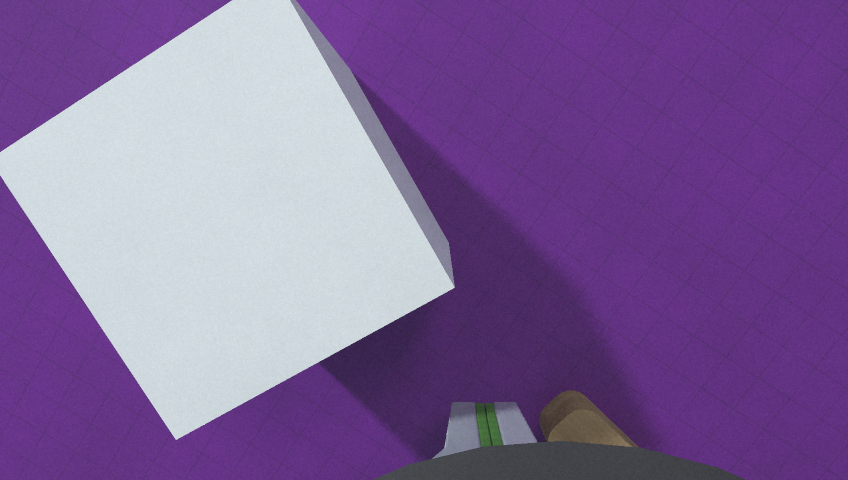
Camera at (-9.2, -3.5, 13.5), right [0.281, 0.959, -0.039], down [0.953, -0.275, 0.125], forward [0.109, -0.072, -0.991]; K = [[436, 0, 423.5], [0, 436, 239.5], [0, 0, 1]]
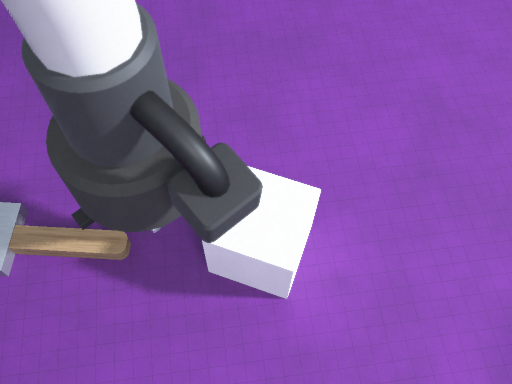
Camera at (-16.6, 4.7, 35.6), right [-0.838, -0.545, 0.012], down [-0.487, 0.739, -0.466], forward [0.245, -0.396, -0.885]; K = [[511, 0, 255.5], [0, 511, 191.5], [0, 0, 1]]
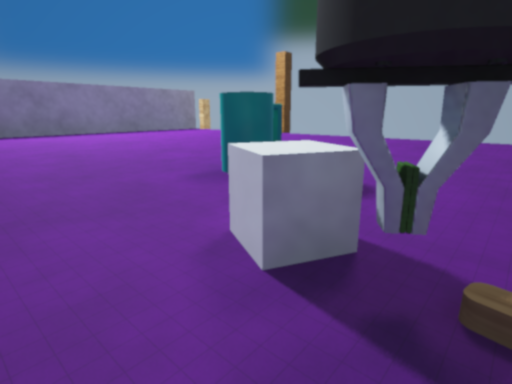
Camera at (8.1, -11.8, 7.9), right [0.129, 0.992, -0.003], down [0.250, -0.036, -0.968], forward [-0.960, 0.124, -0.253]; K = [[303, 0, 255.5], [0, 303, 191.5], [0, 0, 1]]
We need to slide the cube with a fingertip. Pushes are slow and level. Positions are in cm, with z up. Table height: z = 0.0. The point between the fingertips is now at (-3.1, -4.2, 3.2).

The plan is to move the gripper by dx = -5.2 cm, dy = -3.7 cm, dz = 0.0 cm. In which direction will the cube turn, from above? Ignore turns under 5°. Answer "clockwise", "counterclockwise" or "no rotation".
clockwise

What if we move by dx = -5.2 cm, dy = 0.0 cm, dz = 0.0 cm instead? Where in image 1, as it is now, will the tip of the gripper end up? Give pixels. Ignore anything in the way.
(425, 226)

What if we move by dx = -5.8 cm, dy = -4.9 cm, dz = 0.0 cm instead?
(226, 261)

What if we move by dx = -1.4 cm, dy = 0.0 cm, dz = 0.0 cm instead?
(468, 374)
